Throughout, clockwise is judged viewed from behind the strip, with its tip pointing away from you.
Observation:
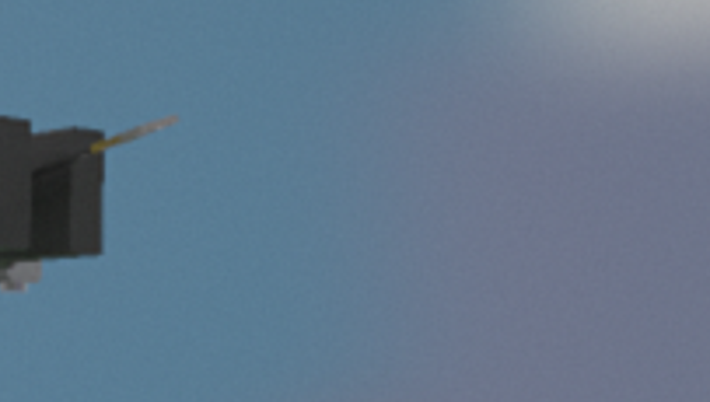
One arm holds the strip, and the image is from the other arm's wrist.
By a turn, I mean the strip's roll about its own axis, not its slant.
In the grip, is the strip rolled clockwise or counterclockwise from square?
clockwise
